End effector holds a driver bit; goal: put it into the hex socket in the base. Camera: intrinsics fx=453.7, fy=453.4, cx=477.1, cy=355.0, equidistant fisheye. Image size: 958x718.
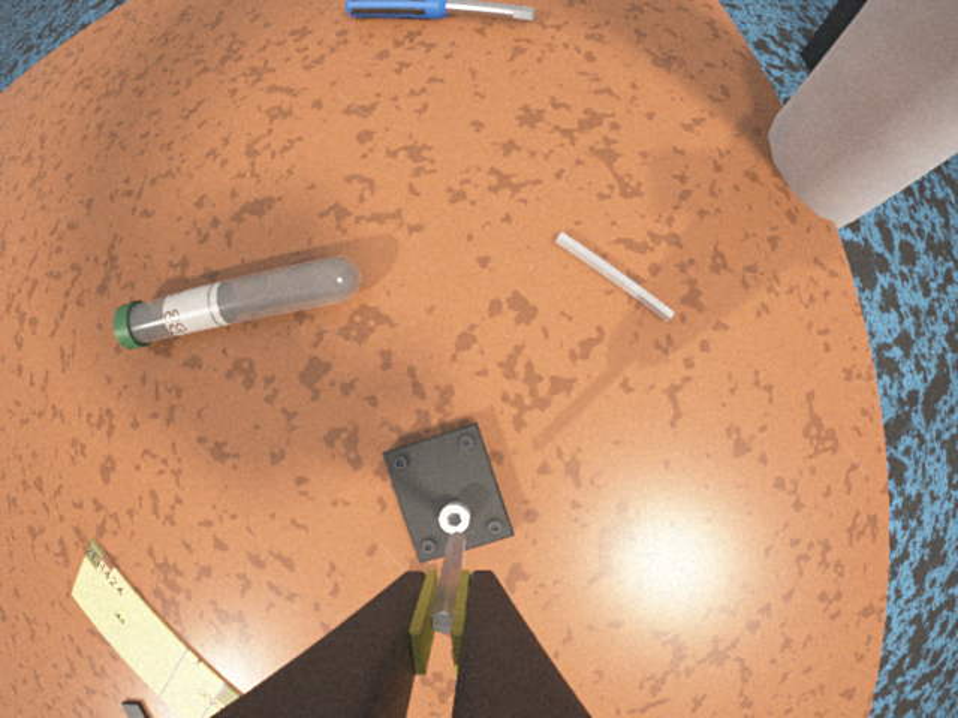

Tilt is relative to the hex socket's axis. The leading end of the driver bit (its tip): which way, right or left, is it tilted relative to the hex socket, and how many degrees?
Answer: Left, 2°
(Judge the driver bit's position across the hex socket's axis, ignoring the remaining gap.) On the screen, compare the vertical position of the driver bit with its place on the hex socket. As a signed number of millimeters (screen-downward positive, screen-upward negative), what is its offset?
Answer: +2.8 mm
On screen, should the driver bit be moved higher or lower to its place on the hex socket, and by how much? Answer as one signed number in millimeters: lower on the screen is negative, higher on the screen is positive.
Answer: +2.8 mm
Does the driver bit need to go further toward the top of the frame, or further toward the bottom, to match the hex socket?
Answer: Further toward the top
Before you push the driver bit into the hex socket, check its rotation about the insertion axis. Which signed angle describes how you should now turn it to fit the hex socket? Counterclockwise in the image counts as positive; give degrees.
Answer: +16°
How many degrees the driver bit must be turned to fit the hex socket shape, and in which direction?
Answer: 16° counterclockwise
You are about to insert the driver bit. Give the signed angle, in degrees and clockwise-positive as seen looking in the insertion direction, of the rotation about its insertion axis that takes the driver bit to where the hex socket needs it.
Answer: -16°
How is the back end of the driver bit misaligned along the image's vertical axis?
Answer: Tilted down
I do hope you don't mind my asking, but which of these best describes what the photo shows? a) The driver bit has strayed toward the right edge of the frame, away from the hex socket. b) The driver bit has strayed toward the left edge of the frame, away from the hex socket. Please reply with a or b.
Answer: a
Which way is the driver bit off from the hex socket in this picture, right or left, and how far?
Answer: Right, 2.1 mm
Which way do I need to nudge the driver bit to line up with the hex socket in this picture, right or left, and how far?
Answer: Left, 2.1 mm
